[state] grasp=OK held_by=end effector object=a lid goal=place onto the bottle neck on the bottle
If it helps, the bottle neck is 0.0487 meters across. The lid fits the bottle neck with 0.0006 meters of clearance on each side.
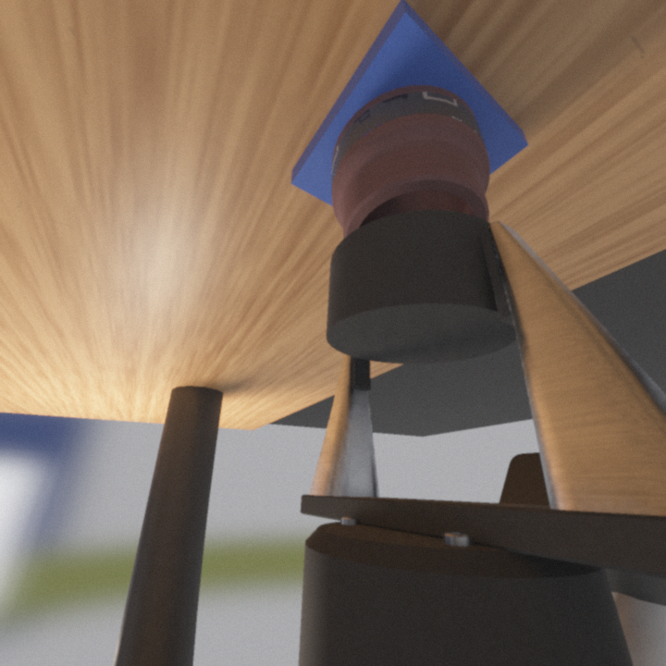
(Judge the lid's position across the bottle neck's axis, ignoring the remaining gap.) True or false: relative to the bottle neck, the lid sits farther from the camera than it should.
False
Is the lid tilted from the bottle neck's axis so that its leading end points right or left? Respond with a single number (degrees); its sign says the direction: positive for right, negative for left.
5
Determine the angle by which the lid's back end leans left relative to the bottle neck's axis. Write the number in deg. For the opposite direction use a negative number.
5
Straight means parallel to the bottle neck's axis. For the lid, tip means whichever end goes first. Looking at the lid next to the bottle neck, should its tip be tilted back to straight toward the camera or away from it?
Its tip should be tilted back away from the camera.
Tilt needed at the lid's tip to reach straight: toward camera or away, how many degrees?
Away, 5°
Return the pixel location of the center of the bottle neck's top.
(413, 237)
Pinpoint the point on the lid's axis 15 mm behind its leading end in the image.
(415, 309)
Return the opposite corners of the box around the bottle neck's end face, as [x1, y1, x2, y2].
[346, 180, 486, 277]
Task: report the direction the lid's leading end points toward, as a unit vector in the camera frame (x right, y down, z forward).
[0.05, -0.94, 0.33]
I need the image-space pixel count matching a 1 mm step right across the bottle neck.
3.0
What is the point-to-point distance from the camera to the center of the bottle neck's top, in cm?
11.8 cm
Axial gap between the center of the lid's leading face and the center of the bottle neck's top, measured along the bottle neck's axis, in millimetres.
13.2 mm
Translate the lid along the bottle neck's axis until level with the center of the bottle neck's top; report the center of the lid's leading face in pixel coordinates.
(409, 236)
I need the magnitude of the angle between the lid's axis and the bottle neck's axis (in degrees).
7
